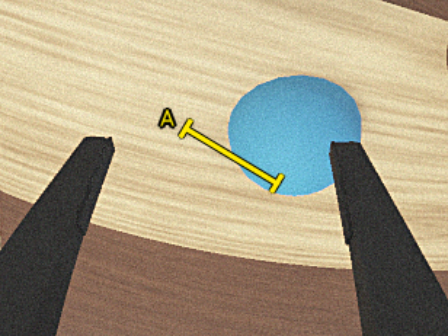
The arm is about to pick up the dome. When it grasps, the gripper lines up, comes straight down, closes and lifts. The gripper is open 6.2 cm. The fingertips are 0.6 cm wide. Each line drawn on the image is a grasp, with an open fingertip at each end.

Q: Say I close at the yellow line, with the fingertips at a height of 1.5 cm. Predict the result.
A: A finger hits the dome on the way in.
